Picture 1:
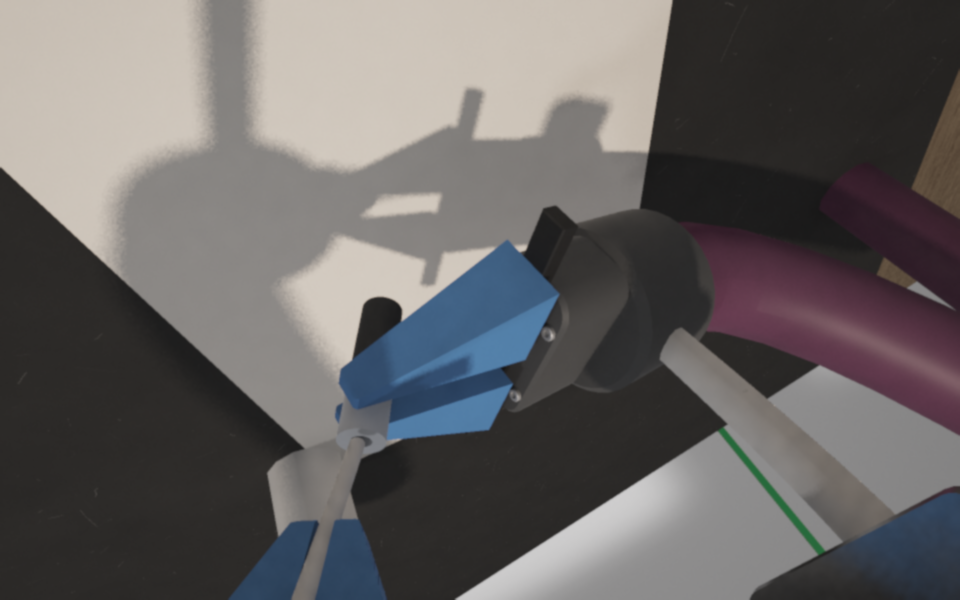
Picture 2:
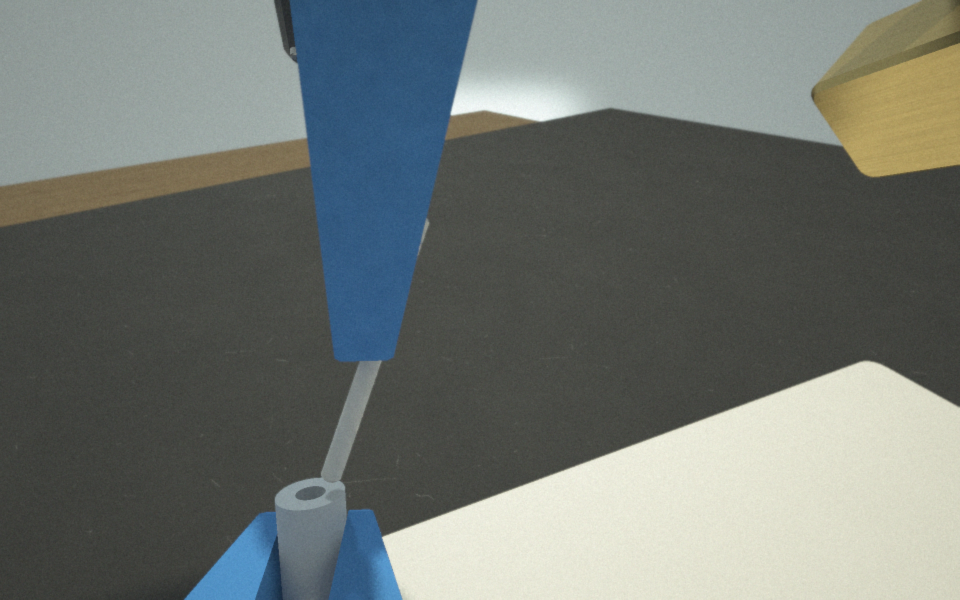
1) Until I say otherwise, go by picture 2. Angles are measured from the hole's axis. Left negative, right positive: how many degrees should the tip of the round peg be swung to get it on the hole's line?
22°
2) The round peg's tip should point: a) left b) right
b
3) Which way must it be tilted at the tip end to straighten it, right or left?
right
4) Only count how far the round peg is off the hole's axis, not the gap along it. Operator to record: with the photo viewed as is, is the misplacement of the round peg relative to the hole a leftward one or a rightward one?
Rightward
